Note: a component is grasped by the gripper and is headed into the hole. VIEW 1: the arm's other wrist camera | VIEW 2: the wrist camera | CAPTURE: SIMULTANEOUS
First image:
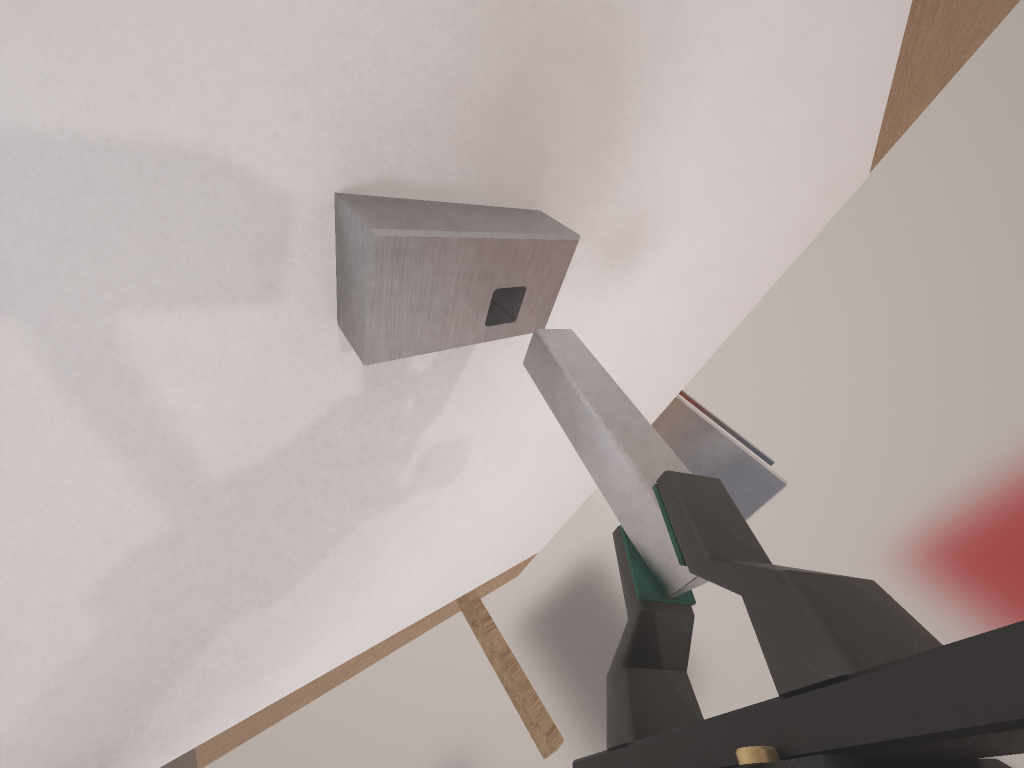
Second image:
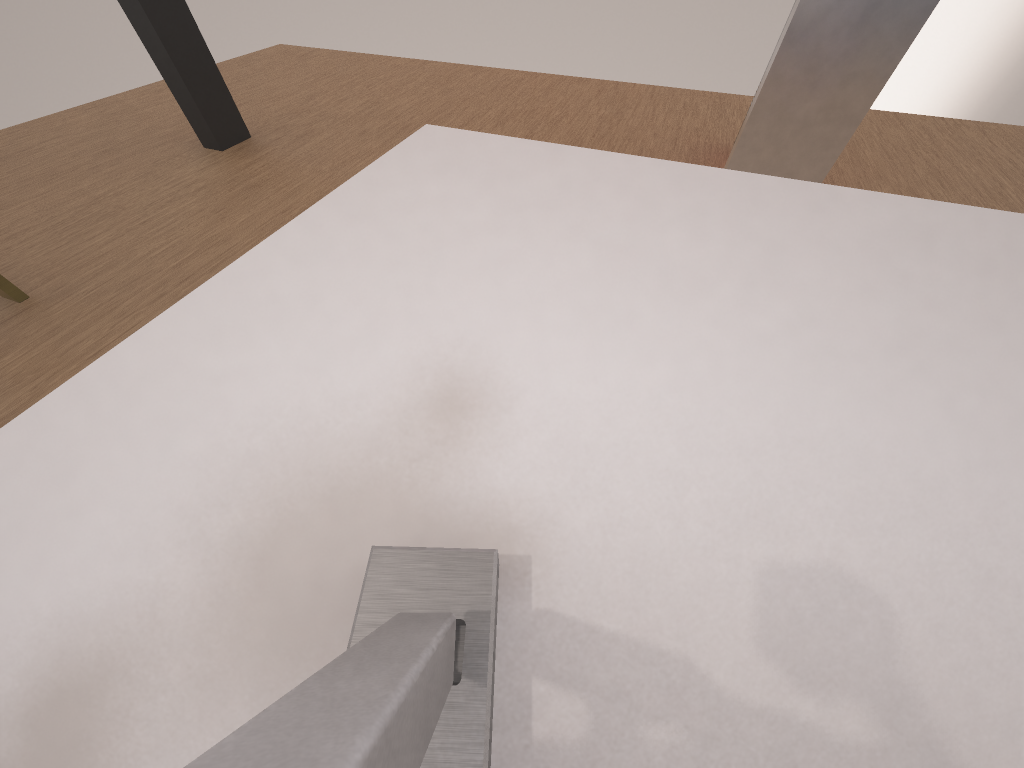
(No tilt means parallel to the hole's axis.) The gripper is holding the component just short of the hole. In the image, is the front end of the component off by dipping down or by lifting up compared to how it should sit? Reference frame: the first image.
up
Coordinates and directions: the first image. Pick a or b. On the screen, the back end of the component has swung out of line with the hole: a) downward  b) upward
a
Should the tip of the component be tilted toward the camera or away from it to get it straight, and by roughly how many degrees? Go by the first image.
Toward the camera, 13°
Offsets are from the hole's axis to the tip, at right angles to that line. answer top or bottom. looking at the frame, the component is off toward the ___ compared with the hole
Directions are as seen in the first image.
bottom
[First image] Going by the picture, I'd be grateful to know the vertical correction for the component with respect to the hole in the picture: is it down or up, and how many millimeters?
Up, 1 mm
